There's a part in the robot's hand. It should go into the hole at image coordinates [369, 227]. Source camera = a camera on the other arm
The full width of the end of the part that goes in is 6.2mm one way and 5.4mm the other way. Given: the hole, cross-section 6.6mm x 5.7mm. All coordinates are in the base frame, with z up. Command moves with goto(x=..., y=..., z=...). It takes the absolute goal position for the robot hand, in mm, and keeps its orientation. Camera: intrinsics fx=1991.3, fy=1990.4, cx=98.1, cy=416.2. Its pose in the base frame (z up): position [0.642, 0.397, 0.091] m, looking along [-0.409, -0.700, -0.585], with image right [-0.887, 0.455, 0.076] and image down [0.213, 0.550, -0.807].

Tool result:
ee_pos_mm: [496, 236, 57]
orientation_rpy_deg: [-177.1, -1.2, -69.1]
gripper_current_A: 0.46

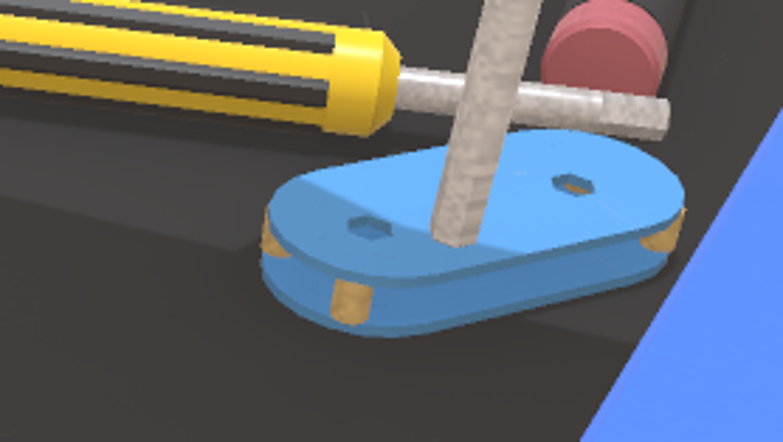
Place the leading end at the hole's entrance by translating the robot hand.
goto(x=495, y=219, z=48)
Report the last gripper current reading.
0.46 A
